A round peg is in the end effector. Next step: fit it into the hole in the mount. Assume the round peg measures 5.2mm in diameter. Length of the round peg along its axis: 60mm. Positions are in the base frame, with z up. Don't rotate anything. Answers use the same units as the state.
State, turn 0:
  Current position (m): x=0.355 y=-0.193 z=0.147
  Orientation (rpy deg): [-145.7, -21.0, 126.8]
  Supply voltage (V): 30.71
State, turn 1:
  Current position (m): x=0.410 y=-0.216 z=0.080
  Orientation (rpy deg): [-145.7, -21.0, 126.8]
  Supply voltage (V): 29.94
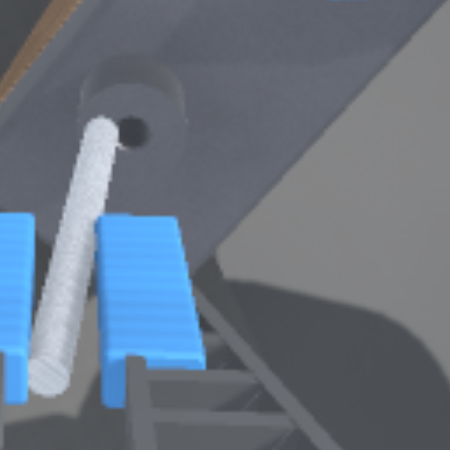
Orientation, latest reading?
[-145.7, -21.0, 126.8]

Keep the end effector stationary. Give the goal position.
x=0.410 y=-0.216 z=0.080

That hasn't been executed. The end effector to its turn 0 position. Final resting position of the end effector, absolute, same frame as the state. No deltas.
x=0.355 y=-0.193 z=0.147
